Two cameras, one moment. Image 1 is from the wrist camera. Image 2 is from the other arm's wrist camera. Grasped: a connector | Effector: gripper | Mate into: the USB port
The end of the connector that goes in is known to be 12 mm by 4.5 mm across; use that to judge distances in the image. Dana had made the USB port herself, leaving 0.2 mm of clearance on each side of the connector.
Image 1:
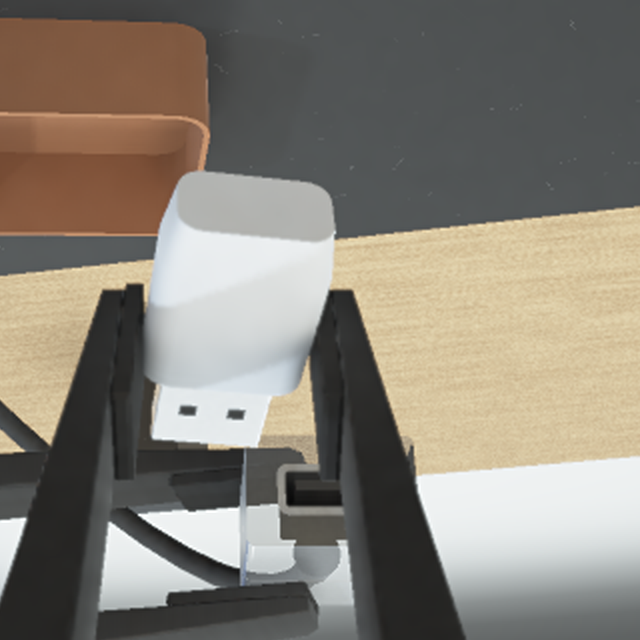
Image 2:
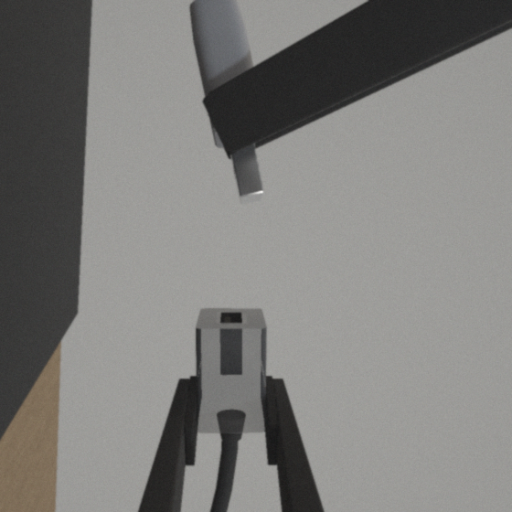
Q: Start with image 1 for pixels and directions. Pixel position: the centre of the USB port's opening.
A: (332, 489)
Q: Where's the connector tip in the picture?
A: (204, 427)
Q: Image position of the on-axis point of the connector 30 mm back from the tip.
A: (248, 238)
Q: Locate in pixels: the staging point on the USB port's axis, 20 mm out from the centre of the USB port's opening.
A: (348, 423)
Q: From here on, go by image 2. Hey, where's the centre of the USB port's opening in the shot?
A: (231, 317)
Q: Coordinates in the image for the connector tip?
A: (251, 198)
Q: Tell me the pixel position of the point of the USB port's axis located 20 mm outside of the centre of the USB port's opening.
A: (231, 230)
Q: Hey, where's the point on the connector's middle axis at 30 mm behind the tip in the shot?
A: (219, 39)
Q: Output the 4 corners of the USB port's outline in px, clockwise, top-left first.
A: (220, 312), (241, 312), (242, 323), (219, 323)
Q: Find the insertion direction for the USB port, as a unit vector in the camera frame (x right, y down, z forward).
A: [-0.01, 0.97, 0.22]
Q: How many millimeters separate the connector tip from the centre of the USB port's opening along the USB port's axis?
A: 27.0 mm
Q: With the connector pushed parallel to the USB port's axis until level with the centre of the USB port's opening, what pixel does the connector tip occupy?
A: (250, 335)
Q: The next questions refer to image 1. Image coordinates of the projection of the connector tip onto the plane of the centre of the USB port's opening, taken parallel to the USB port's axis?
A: (201, 517)
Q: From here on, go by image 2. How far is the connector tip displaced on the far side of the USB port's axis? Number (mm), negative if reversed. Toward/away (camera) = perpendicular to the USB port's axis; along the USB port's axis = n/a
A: -17.2
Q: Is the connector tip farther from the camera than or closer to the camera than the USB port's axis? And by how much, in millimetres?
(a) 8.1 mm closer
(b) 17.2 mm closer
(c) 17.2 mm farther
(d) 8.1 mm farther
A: b
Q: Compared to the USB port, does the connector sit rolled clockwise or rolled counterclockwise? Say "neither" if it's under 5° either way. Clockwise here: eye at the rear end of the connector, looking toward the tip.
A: neither
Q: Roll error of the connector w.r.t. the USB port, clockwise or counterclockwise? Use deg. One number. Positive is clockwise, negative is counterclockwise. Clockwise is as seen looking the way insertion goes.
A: +0.5
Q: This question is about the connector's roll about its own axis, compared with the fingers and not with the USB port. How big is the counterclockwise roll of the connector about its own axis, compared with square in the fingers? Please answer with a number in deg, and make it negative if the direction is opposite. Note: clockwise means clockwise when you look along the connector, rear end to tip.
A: +1.1
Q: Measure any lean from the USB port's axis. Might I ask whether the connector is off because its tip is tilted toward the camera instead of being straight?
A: Yes
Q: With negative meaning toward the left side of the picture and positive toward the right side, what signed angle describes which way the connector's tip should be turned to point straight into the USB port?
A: -12.1°
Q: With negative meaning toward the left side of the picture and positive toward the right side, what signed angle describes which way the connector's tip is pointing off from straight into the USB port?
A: +12.1°
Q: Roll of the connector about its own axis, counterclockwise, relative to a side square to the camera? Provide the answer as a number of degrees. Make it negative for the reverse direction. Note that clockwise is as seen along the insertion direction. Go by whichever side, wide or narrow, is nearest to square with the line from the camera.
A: +2.3
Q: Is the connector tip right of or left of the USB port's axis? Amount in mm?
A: right, 4.2 mm
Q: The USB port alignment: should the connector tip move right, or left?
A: left
